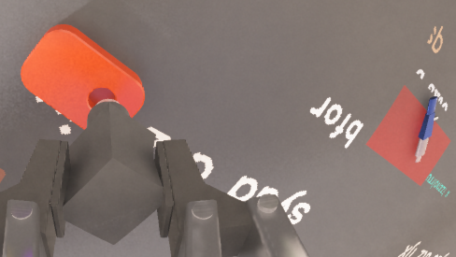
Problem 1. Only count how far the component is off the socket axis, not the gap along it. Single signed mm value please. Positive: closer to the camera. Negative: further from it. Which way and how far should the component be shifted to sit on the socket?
-0.8
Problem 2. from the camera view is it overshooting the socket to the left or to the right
to the right
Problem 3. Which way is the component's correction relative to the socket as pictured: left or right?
Left
